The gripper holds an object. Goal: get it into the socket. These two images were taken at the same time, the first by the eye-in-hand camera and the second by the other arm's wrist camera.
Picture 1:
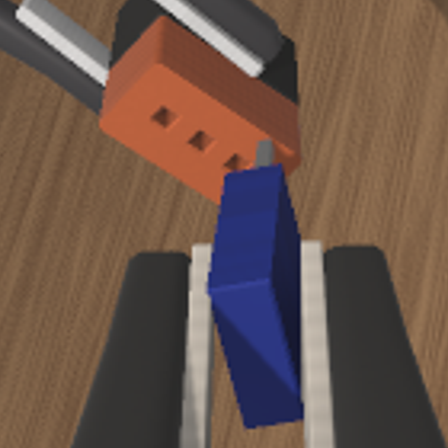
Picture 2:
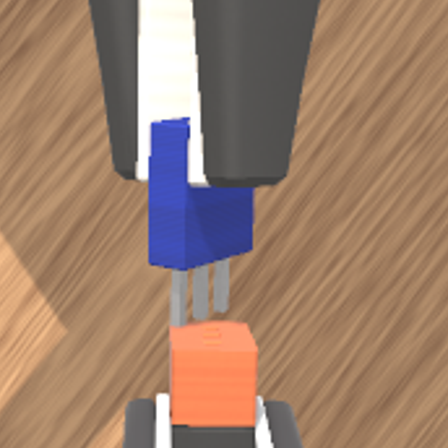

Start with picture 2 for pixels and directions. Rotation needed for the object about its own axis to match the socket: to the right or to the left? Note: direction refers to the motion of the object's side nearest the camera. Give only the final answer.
right

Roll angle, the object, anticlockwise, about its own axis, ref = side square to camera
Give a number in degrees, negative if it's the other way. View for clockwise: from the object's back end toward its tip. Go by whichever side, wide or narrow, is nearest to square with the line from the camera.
-35.4

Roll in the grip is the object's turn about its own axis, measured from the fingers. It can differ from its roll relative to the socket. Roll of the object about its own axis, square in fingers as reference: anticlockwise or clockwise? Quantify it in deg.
12.5° anticlockwise

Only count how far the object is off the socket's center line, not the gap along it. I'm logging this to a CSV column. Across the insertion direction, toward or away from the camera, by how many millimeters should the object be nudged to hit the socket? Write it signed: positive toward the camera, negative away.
9.7

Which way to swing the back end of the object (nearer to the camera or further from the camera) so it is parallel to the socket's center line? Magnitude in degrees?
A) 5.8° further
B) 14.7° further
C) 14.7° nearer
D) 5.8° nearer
A

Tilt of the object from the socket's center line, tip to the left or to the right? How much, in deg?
0.2° left

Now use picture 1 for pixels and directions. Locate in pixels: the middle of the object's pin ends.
[275, 184]

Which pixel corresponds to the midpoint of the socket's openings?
[201, 143]

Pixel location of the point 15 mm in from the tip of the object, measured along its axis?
[266, 270]

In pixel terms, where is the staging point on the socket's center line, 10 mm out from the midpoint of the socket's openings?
[198, 201]

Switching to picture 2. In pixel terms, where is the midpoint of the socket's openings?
[211, 335]

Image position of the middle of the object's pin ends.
[200, 317]

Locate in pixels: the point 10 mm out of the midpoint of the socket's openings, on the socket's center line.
[213, 260]

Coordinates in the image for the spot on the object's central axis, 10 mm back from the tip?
[201, 247]

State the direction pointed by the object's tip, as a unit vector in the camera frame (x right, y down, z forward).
[-0.01, 0.96, 0.29]

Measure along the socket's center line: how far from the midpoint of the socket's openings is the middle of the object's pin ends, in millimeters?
0.7 mm

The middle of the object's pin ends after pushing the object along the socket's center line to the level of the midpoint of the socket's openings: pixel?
[199, 322]

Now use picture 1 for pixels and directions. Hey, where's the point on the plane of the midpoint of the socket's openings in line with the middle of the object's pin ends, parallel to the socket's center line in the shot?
[275, 180]

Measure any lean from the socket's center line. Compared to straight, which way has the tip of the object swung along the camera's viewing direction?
Away from the camera

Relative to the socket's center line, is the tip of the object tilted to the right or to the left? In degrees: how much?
4.5° right

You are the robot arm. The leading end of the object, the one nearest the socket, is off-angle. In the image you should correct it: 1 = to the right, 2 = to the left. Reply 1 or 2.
2
